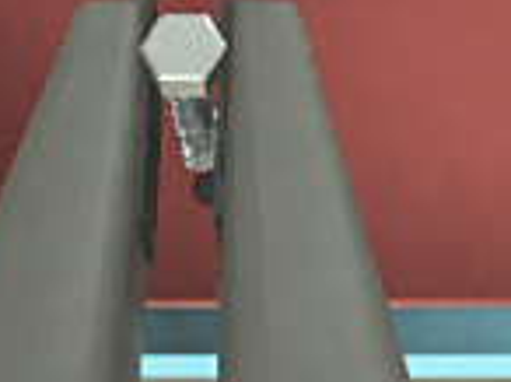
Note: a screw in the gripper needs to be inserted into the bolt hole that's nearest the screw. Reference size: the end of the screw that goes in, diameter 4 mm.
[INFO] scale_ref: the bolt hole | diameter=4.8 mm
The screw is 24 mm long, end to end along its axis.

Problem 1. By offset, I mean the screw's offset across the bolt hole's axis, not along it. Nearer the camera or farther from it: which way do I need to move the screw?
Farther from it.
